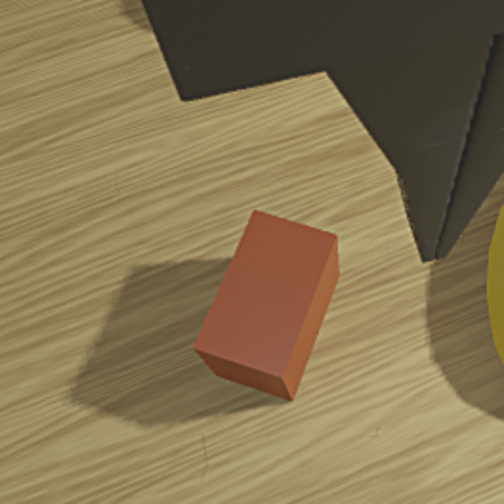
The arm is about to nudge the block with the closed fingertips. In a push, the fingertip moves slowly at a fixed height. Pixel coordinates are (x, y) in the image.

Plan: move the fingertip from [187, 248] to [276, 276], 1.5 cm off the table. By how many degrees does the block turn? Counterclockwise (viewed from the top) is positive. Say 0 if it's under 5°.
-29
